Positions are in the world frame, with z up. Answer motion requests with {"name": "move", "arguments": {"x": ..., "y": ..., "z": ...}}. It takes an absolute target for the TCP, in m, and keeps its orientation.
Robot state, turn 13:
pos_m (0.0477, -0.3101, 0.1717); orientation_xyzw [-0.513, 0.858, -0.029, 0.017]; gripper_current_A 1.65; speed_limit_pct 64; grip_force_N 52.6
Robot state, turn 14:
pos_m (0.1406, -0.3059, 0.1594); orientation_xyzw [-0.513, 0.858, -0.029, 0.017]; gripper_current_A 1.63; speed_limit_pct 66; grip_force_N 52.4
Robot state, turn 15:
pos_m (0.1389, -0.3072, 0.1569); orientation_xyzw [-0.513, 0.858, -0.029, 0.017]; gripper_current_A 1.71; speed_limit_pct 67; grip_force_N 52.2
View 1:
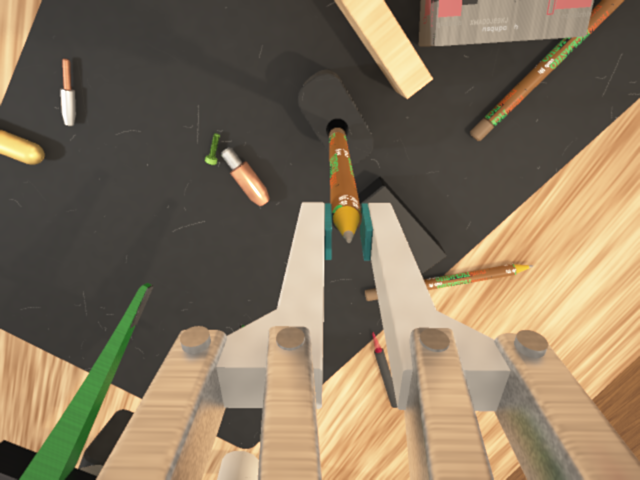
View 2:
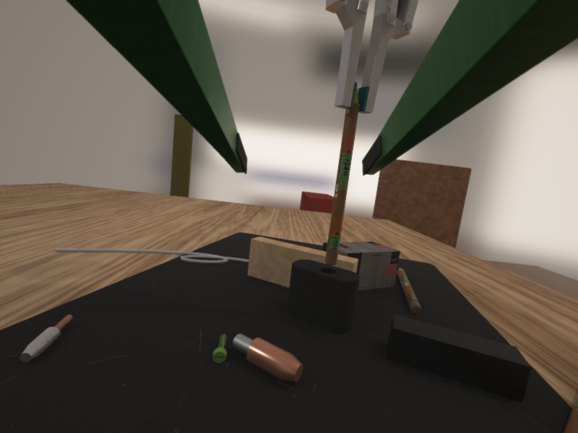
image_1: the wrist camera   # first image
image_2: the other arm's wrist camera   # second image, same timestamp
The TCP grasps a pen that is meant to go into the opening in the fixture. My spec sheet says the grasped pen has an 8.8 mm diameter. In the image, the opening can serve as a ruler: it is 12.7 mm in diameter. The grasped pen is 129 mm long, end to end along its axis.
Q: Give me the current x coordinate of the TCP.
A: 0.1389 m
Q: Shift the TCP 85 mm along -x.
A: {"name": "move", "arguments": {"x": 0.0539, "y": -0.3072, "z": 0.1569}}
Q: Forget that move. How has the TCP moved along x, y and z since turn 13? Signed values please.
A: (0.0912, 0.0029, -0.0148)
